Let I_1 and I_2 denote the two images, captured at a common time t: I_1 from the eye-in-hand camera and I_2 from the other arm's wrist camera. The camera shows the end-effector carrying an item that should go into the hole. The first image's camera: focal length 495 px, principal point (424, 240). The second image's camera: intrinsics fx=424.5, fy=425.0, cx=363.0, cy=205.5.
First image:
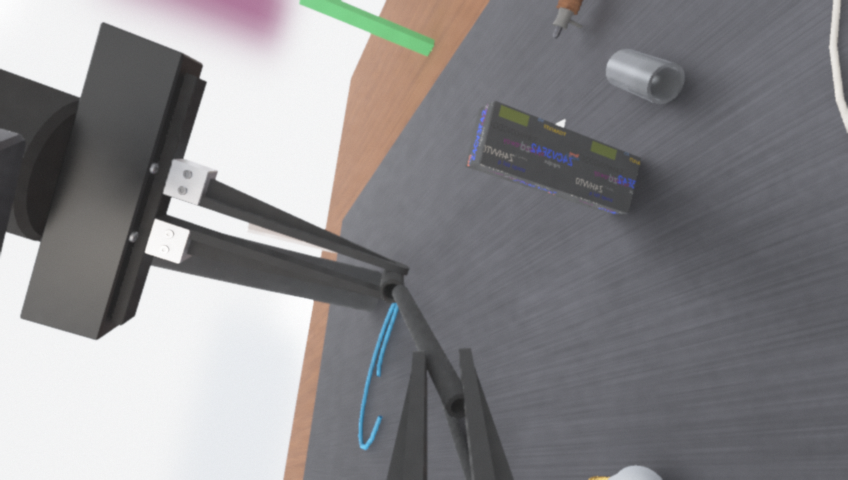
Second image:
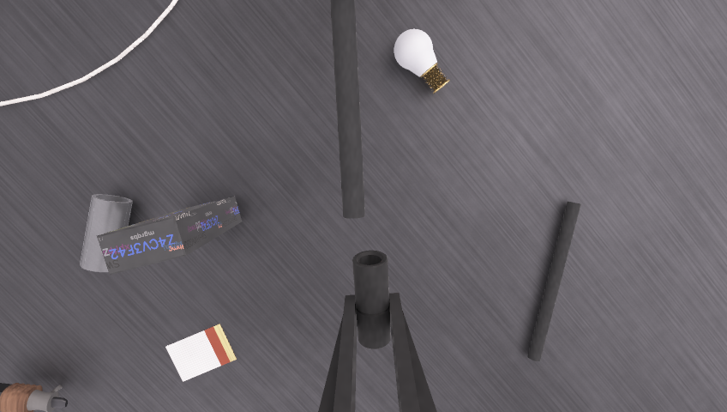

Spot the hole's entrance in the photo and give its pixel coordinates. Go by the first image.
(392, 291)
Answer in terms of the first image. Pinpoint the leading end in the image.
(400, 292)
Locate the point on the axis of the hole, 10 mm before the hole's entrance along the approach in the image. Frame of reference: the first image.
(391, 297)
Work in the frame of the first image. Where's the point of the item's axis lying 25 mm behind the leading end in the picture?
(410, 312)
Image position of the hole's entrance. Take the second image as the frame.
(370, 258)
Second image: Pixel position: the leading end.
(354, 215)
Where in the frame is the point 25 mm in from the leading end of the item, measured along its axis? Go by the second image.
(350, 140)
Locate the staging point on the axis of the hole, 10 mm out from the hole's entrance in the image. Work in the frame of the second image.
(368, 231)
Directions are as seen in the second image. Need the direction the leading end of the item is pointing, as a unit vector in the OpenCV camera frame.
[0.05, 0.98, 0.21]
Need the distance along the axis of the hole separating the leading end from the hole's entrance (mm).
15
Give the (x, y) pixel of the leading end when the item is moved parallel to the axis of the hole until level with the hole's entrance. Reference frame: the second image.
(356, 255)
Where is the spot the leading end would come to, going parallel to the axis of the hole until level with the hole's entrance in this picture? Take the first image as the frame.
(400, 284)
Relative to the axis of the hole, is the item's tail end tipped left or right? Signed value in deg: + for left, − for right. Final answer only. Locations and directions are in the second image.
-1
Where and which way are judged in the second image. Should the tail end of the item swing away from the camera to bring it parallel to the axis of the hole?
No
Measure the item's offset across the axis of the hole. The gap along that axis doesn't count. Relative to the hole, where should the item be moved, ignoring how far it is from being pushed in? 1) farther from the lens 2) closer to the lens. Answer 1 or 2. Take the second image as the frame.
2
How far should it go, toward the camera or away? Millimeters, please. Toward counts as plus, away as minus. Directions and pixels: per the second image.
+3 mm
